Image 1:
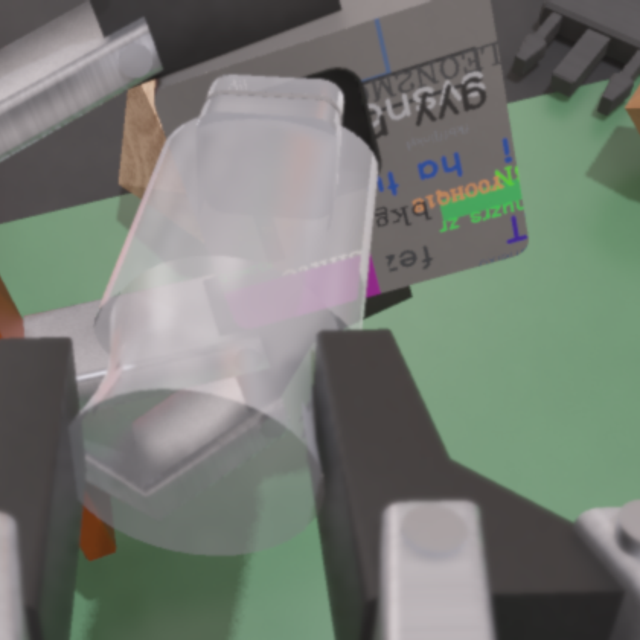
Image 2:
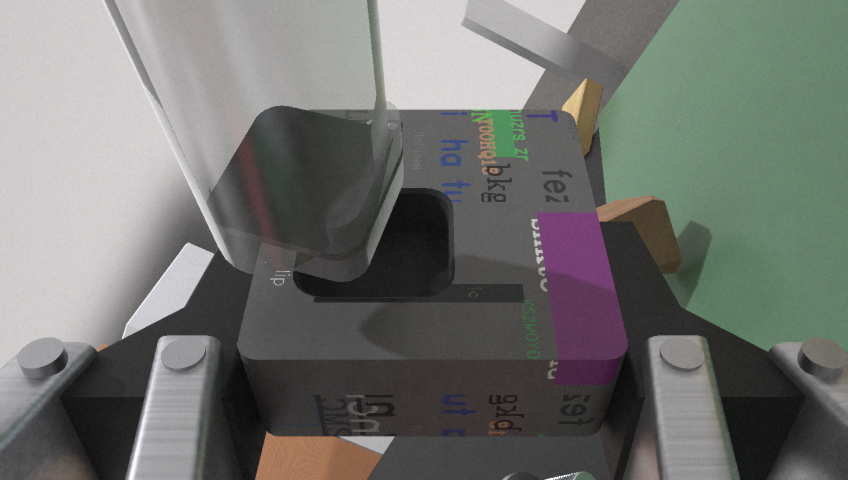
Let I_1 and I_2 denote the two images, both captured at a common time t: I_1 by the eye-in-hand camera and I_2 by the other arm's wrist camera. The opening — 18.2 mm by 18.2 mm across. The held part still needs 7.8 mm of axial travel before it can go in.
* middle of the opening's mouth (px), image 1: (305, 143)
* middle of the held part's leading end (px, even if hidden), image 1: (275, 135)
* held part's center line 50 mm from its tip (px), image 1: (213, 383)
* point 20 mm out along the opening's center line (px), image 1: (320, 214)
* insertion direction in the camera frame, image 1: [-0.01, -0.61, 0.79]
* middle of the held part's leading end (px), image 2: (315, 209)
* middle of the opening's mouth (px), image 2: (376, 238)
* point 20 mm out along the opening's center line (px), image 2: (366, 102)
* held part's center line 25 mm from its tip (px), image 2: (272, 34)
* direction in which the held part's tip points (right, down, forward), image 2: [0.00, 0.55, 0.84]
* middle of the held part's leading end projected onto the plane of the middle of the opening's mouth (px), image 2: (322, 257)
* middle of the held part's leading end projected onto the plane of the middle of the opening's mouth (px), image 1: (271, 110)

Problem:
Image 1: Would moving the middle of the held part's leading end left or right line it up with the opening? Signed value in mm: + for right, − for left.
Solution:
3.8

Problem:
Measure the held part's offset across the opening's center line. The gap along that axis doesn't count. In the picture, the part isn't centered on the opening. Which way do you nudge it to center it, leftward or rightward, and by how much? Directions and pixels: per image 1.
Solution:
Rightward, 3.8 mm

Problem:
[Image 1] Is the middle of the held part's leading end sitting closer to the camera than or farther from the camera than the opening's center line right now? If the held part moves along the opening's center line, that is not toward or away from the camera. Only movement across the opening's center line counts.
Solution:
closer

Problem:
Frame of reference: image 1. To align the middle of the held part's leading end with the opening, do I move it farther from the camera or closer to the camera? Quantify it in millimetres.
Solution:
farther, 6.0 mm

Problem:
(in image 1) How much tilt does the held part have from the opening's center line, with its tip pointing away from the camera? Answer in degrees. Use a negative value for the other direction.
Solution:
-1

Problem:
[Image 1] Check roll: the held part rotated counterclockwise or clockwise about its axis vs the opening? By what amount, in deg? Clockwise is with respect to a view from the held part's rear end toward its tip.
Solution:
clockwise, 17 degrees

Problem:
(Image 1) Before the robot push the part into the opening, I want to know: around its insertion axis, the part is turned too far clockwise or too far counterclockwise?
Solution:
Too far clockwise

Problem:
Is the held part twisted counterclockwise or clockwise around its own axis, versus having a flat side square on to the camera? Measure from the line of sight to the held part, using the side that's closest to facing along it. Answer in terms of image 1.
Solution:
counterclockwise

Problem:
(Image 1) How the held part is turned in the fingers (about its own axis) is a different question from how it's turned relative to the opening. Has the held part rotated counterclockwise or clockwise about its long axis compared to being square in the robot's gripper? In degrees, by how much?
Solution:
0 degrees

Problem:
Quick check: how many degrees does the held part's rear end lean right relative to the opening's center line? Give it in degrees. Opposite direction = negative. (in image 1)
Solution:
-11

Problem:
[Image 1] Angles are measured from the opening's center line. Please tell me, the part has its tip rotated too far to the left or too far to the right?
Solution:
Too far to the right.

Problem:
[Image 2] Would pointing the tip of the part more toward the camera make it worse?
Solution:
No

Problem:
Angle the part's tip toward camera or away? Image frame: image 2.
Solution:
toward
